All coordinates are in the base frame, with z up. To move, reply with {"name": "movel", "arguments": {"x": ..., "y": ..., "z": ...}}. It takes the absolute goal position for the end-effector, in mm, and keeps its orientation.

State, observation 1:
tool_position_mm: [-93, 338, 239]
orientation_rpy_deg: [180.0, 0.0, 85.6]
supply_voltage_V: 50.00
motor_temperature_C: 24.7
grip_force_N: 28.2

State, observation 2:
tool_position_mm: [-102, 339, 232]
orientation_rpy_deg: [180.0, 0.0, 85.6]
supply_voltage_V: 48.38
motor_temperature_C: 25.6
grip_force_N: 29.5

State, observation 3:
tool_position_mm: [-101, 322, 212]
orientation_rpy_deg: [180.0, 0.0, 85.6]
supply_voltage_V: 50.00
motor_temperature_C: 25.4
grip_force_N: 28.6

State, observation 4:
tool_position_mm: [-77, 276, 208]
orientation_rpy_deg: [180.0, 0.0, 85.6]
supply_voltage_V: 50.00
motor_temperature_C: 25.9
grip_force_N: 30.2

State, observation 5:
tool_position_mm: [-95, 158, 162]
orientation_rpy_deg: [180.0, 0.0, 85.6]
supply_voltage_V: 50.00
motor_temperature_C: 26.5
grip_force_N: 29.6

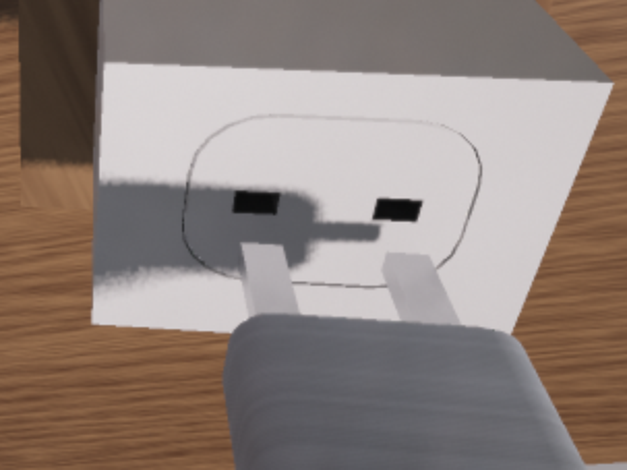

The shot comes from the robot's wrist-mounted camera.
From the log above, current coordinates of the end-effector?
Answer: [-95, 158, 162]

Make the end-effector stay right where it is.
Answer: {"name": "movel", "arguments": {"x": -95, "y": 158, "z": 162}}

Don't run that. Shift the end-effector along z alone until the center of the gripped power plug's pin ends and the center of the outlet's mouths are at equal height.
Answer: {"name": "movel", "arguments": {"x": -95, "y": 158, "z": 156}}

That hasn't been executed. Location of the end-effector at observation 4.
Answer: [-77, 276, 208]
